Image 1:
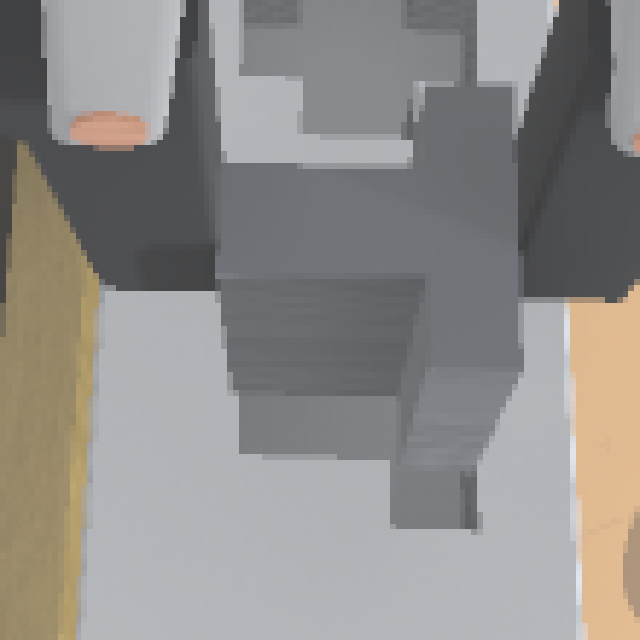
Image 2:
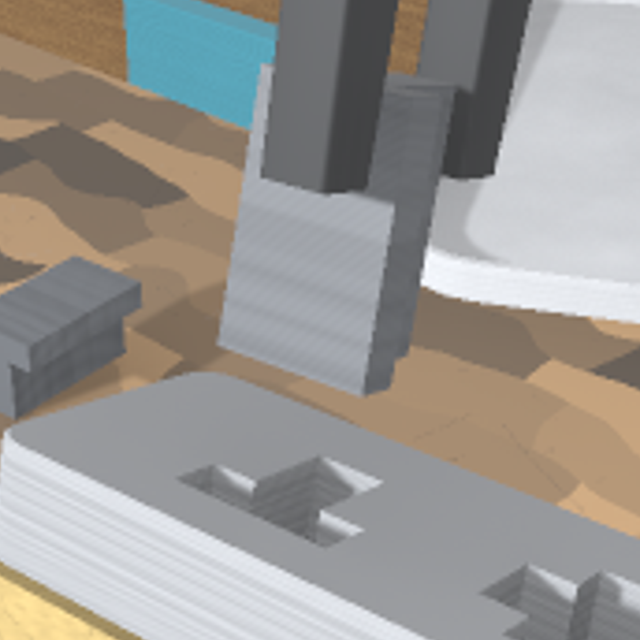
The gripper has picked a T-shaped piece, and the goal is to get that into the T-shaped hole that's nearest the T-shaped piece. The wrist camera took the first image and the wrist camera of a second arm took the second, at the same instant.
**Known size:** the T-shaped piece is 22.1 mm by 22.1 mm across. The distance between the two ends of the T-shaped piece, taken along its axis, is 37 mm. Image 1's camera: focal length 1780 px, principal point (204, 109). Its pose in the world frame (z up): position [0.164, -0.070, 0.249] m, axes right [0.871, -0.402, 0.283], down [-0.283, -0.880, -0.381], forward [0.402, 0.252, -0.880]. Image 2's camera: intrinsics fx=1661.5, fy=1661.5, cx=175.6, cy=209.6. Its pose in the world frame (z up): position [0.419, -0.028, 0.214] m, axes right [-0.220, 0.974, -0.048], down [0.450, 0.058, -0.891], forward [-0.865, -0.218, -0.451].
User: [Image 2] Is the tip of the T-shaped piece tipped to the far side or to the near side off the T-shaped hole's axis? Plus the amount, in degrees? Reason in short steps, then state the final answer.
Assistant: If it were straight, the T-shaped piece would be seen about 72° from end-on
It's seen about 75° from end-on
Its tail end leans 75 - 72 = 3° to the far side, so its tip points to the near side
Answer: 3° to the near side
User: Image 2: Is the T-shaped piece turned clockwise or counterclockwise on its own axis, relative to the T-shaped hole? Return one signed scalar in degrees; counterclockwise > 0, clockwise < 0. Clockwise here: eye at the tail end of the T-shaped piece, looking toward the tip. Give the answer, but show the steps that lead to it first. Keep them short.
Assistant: Across its tip, its midline runs from (267, 334) to (408, 383)
Matched to the T-shaped hole, that would run from (267, 334) to (408, 383)
So it's rolled about 0°
Answer: 0
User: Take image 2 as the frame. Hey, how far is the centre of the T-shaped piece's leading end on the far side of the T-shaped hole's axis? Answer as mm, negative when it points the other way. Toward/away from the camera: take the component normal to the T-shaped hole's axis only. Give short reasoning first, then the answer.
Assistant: Image 2: tip at (335, 358), T-shaped hole at (301, 489)
Image 1: tip at (351, 350), T-shaped hole at (357, 407)
Let g be the gap along the axis, d the offset away from image 2's camera, and s the offset to the right in image 2
s ≈ 1.6 mm
In image 2 it looks 17.4 mm out along the axis: 0.92 g + 0.39 d = 17.4
In image 1 it looks 4.8 mm out along the axis: 0.26 g - 0.71 d + 0.65 s = 4.8
Solving: g = 18.3 mm, d = 1.4 mm
Answer: 1.4
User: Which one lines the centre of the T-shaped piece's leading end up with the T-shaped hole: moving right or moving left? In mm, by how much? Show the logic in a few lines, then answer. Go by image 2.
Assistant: Tip at (335, 358), T-shaped hole at (301, 489)
Gap along the axis ≈ 18.2 mm
Pushed straight in, it lands at (313, 487)
Its miss has a component of 11.8 px right
Scale that way ≈ 7.61 px/mm
Offset = 11.8 / 7.61 = 1.6 mm
Answer: 1.6 mm left
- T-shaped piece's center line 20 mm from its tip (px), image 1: (359, 286)
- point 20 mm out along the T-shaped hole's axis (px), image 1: (374, 351)
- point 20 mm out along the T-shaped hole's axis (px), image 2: (325, 346)
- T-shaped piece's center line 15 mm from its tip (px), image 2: (354, 246)
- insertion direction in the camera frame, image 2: [-0.14, 0.96, 0.24]
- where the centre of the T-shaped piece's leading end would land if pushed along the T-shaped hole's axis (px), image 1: (337, 400)
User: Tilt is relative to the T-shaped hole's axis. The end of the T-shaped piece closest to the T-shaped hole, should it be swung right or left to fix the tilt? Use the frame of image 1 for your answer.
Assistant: It should be swung left.
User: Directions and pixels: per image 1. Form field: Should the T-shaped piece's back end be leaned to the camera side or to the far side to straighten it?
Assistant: The back end should be leaned 2° to the far side.
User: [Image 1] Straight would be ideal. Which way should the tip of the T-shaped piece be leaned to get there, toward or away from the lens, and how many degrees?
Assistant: Toward the lens, 2°
